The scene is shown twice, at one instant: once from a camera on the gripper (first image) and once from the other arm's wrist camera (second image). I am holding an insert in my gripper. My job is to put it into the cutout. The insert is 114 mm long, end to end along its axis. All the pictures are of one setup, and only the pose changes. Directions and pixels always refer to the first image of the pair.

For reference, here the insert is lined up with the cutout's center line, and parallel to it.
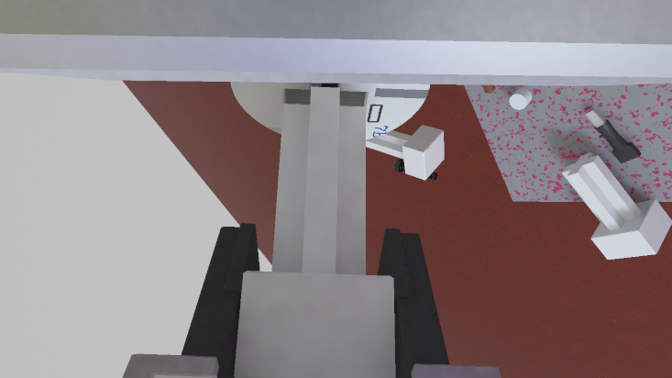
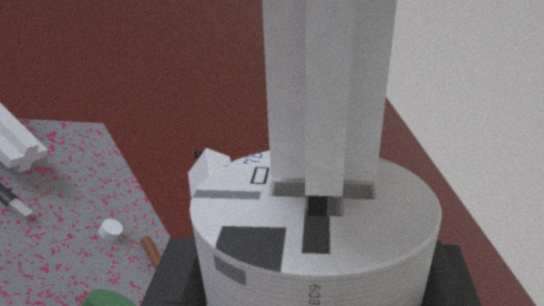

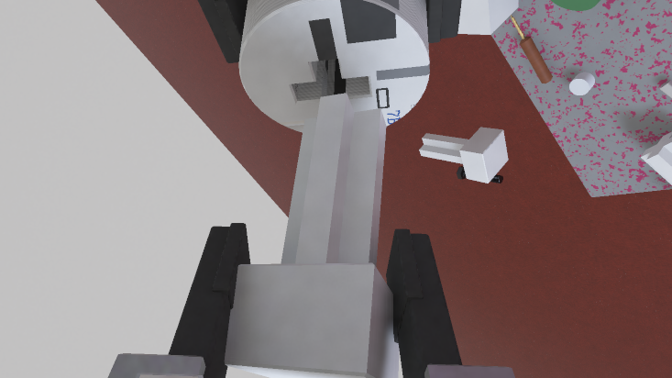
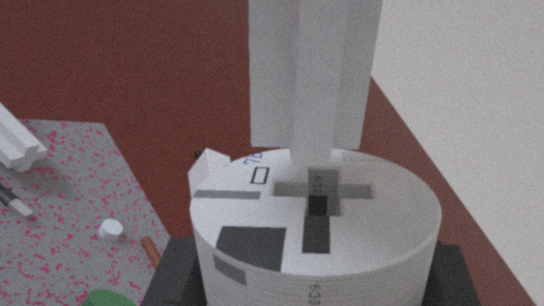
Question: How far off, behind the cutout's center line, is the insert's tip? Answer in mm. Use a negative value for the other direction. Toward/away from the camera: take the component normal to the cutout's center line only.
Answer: 1.0
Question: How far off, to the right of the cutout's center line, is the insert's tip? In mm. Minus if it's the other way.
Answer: 7.2
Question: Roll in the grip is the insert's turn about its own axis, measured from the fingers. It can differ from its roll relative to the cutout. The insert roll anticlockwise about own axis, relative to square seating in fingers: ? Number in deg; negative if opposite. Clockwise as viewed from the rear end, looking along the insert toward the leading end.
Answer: 21
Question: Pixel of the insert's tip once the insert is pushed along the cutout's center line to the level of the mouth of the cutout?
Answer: [346, 92]
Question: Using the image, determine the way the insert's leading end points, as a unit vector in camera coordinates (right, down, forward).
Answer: [0.12, -0.92, 0.38]

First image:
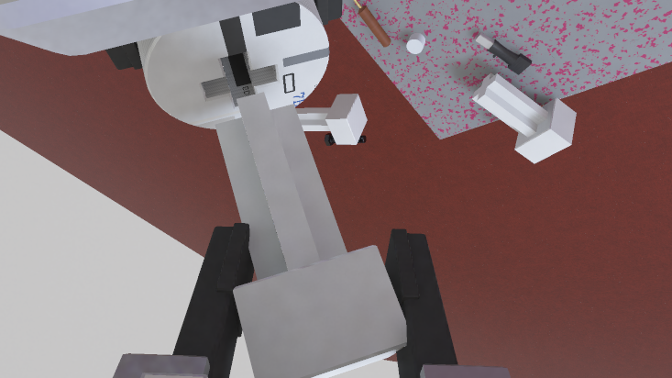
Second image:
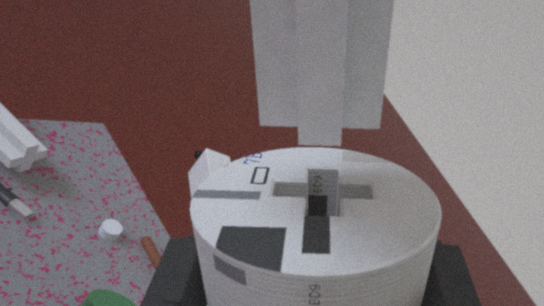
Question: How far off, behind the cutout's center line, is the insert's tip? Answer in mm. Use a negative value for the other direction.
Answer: -6.3
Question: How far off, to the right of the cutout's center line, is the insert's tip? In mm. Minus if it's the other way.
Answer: 1.9
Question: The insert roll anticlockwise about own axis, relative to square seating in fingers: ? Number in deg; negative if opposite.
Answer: 1
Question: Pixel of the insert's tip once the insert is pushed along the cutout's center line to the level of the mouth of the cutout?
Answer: [242, 73]
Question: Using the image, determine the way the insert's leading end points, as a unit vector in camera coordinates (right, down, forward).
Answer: [-0.30, -0.89, 0.33]
